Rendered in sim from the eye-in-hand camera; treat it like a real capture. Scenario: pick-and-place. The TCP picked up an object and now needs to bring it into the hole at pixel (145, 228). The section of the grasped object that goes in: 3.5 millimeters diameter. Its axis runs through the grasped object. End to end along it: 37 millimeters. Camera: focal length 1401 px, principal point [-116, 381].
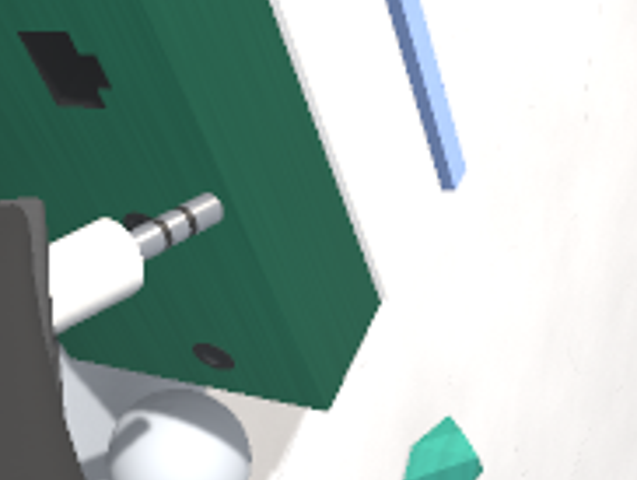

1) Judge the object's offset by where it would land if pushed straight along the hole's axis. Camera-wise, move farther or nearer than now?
Farther
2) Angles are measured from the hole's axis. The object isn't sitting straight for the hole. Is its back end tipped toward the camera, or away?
Toward
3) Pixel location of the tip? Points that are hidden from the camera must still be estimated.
[214, 206]
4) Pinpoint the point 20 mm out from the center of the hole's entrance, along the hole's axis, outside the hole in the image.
[76, 352]
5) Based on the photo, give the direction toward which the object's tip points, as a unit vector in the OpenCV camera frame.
[0.83, -0.43, 0.35]
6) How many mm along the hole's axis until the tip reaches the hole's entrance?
7.0 mm
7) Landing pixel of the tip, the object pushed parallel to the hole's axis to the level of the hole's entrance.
[240, 158]
